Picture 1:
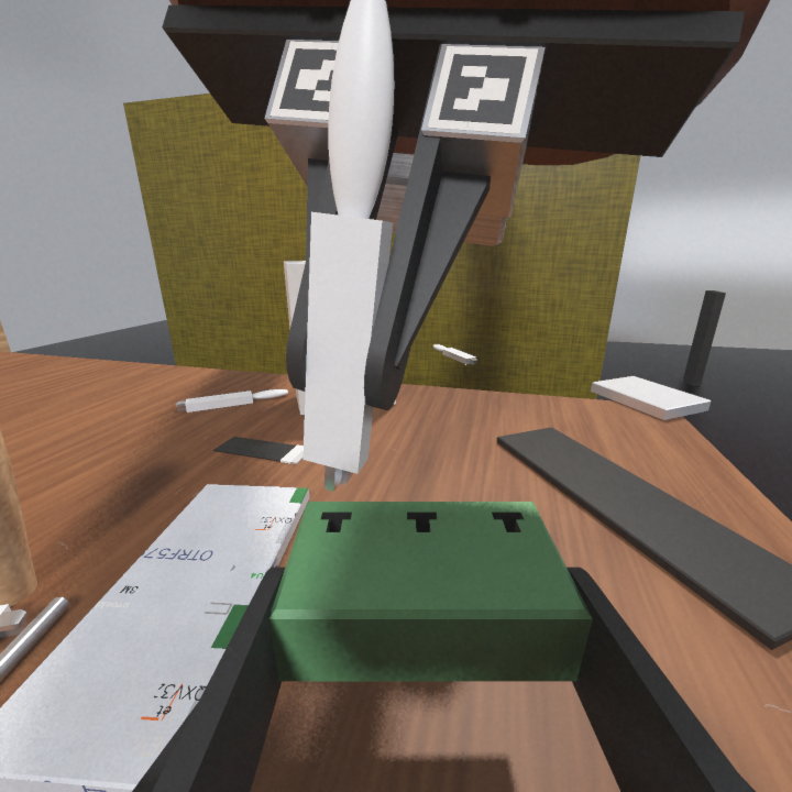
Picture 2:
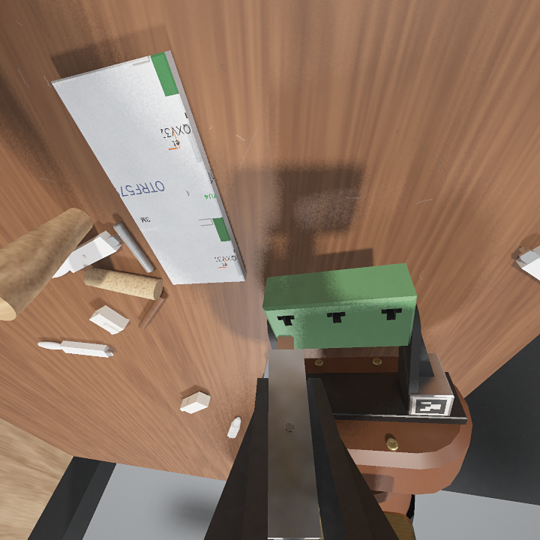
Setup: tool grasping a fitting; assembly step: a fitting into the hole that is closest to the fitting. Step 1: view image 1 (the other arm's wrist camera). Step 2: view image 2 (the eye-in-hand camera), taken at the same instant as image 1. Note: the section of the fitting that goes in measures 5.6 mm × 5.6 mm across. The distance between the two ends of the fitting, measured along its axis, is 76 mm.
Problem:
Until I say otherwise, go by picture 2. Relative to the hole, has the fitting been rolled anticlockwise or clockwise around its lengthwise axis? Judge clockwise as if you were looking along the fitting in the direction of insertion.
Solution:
Clockwise
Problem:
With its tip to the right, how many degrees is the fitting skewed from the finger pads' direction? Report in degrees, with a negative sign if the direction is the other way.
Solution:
0
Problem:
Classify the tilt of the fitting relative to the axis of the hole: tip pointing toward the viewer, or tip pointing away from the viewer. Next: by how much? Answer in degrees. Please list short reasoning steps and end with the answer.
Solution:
If it were straight, the fitting would be seen about 59° from end-on
It's seen about 58° from end-on
Its tail end leans 59 - 58 = 1° toward the viewer, so its tip points away from the viewer
Final answer: 1° away
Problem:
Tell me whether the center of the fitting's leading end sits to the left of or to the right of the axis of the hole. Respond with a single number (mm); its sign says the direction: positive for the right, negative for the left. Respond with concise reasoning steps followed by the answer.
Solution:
Tip at (284, 338), hole at (286, 320)
Gap along the axis ≈ 8.3 mm
Pushed straight in, it lands at (286, 318)
Its miss has a component of 0.7 px to the left
Scale that way ≈ 2.67 px/mm
Offset = 0.7 / 2.67 = 0.3 mm
Final answer: -0.3
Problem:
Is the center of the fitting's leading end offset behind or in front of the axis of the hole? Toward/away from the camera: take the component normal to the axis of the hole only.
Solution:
In front
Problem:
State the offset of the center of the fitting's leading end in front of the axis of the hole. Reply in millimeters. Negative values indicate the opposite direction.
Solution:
1.3
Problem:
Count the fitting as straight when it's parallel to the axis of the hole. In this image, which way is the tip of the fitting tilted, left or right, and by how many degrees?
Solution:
Left, 7 degrees
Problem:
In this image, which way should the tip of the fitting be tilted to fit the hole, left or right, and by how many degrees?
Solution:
Right, 7 degrees
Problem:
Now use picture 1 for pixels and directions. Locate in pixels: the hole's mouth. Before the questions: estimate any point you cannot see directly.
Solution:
(335, 521)
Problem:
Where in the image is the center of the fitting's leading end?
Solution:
(334, 484)
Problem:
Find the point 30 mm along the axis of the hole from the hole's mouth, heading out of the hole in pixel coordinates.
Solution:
(325, 388)
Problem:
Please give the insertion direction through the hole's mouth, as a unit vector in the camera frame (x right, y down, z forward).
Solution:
[0.00, 0.92, 0.38]
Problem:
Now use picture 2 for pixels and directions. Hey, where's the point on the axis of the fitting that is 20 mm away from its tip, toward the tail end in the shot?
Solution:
(287, 396)
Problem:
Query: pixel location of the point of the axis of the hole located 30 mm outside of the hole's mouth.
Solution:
(279, 404)
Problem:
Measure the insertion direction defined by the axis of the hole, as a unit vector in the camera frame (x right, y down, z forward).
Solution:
[0.12, -0.70, 0.70]
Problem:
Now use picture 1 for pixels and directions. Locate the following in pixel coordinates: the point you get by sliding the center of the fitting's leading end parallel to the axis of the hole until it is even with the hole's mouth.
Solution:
(336, 517)
